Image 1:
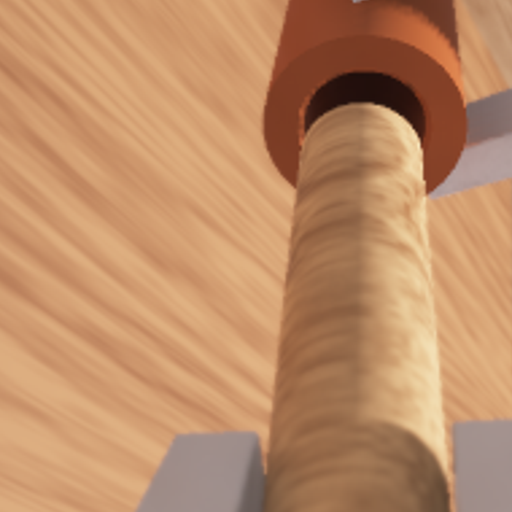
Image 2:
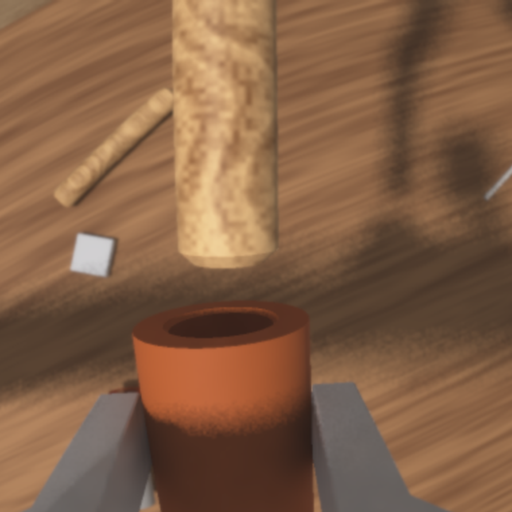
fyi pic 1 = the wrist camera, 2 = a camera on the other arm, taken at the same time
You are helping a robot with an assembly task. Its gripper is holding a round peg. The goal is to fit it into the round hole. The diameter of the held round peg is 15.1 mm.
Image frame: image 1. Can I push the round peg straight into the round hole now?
No. Swing the round peg's back end 3 deg farther from the camera, pivoting on its tip. Move the round peg 2.1 mm farther from the camera. Then slide it straight in.
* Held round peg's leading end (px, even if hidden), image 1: (361, 150)
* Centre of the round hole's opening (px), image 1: (364, 128)
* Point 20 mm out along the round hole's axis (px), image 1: (360, 210)
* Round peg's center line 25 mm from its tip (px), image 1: (359, 259)
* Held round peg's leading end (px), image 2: (228, 261)
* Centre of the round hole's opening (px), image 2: (220, 320)
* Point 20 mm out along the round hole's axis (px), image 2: (210, 191)
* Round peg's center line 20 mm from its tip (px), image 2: (225, 127)
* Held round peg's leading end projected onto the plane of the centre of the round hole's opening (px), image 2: (233, 321)
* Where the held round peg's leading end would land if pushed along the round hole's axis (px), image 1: (363, 114)
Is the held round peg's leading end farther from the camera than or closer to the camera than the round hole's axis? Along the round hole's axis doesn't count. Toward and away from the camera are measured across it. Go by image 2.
Closer
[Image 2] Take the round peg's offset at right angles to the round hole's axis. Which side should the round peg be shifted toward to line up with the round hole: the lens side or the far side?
the far side
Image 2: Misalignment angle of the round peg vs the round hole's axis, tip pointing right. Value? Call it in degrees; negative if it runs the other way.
-2
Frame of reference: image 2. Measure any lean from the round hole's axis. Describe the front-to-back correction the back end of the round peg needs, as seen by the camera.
Leaning away from the camera
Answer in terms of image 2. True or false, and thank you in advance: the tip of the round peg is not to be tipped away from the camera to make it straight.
True
